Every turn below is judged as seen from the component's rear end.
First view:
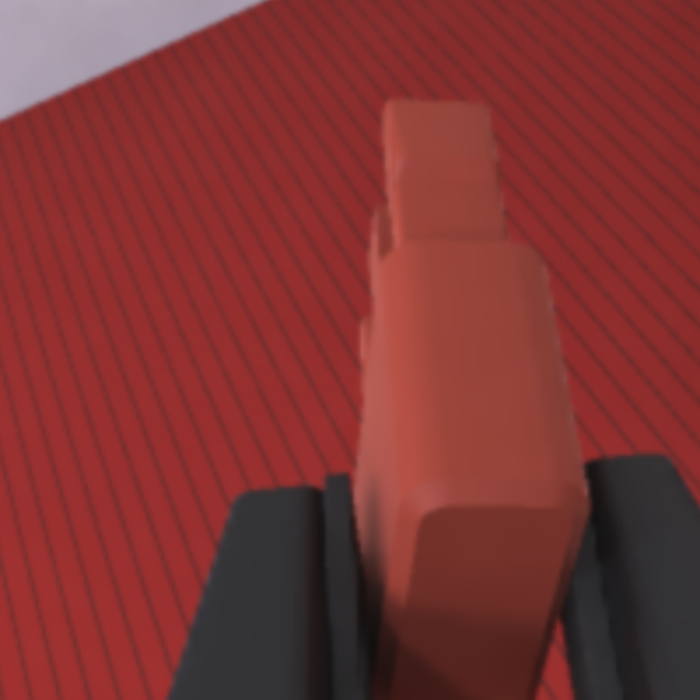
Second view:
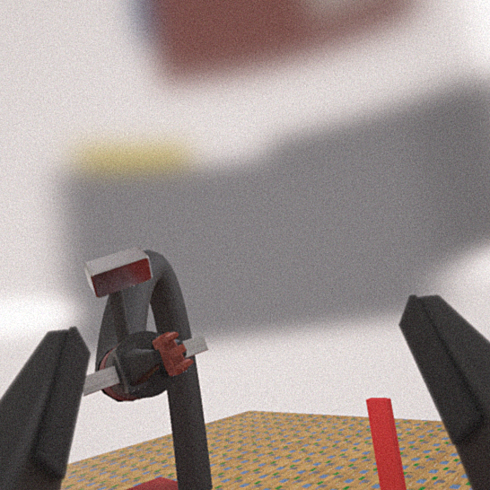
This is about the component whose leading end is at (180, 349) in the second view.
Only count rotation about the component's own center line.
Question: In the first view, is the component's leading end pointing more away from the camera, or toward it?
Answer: away
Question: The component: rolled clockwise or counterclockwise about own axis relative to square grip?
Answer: clockwise
